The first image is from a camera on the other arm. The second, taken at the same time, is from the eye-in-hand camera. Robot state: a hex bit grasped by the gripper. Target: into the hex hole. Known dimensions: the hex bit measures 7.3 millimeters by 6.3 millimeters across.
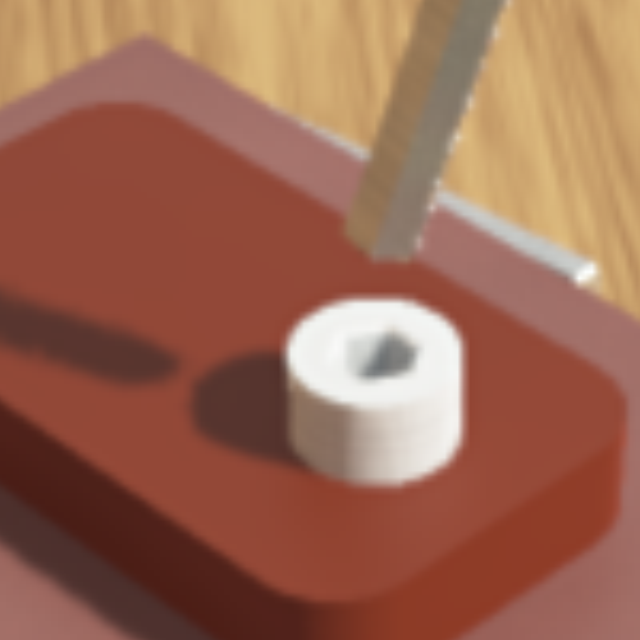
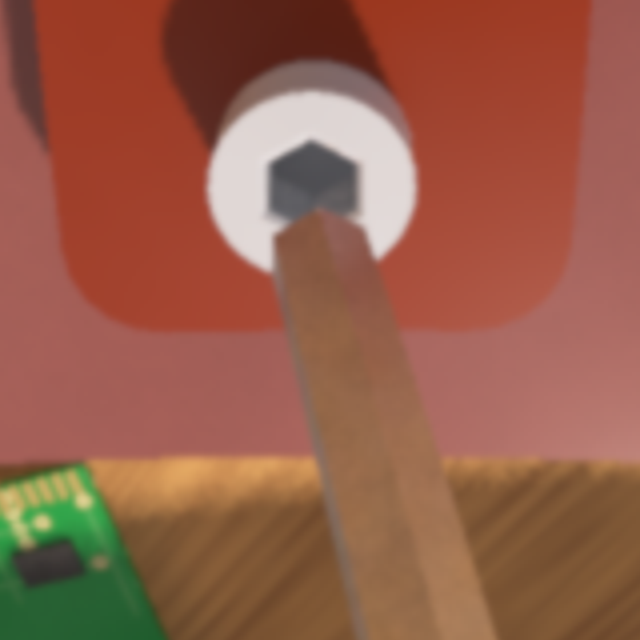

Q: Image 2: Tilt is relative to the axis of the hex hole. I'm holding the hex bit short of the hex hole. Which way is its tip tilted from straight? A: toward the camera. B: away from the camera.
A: A

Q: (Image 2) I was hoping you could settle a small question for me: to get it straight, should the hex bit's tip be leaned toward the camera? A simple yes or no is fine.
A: No

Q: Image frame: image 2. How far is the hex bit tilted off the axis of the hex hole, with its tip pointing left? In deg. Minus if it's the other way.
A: 11.2

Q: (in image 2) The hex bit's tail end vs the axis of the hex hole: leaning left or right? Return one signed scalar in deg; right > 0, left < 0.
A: 11.2
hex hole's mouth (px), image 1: (375, 351)
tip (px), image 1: (380, 239)
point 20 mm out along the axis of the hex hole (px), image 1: (374, 157)
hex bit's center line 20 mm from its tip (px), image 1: (449, 42)
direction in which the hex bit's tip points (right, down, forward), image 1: [-0.28, 0.58, 0.76]
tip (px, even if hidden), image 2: (317, 247)
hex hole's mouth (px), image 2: (311, 188)
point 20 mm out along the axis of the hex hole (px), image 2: (303, 299)
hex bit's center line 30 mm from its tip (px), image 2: (408, 577)
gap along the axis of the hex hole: 12 mm
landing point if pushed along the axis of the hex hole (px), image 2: (320, 188)
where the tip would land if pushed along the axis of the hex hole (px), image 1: (380, 348)
